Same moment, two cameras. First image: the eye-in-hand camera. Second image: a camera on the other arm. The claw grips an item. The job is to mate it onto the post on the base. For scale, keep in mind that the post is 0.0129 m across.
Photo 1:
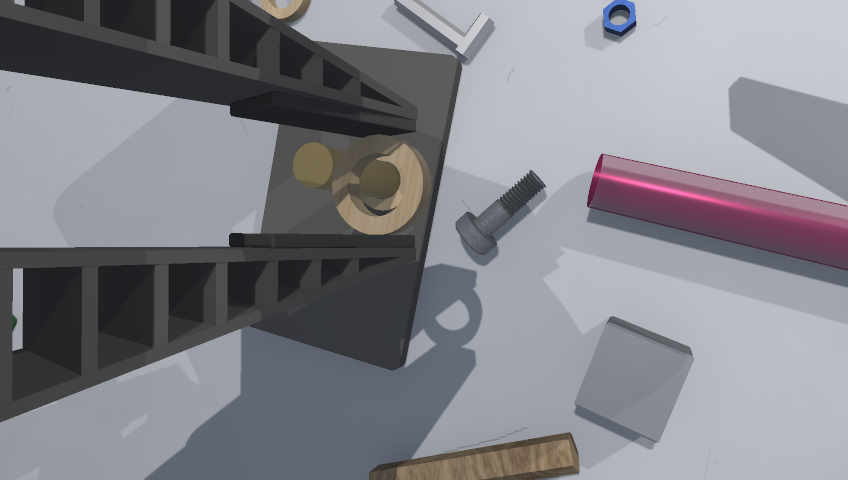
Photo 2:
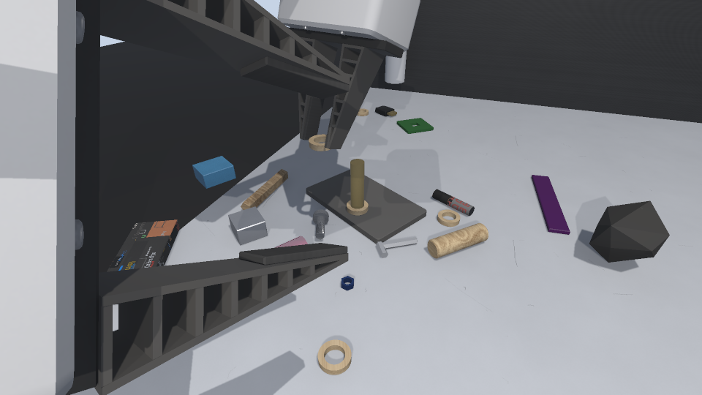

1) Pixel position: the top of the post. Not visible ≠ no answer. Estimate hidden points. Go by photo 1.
(312, 165)

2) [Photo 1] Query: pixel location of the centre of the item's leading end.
(386, 186)

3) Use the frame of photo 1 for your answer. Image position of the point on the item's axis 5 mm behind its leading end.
(376, 184)

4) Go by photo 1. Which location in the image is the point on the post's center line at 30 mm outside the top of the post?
(244, 150)

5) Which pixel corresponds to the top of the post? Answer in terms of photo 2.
(357, 162)

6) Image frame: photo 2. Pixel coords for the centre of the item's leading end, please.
(322, 145)

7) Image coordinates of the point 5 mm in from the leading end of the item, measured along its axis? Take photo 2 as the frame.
(321, 139)

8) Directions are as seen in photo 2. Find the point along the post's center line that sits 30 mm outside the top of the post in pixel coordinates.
(357, 130)

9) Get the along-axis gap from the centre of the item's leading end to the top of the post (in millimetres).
27

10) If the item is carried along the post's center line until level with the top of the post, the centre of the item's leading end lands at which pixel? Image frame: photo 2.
(324, 174)

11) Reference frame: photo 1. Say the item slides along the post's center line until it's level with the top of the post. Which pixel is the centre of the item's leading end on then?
(429, 194)

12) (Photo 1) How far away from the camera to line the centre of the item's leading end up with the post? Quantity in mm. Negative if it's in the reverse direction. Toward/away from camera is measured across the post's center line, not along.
+36

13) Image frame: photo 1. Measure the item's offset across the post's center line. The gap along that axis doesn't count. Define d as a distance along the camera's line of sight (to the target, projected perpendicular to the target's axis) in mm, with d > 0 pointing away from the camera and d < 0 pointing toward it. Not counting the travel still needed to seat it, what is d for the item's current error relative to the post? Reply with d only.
-36

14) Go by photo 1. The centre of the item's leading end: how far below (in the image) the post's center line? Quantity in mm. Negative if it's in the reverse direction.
+2

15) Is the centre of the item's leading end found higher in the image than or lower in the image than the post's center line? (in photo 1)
lower

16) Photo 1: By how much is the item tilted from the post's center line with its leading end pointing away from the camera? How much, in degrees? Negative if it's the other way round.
0

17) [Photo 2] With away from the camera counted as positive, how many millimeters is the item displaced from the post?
-21 mm

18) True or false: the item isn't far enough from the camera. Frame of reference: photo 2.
True
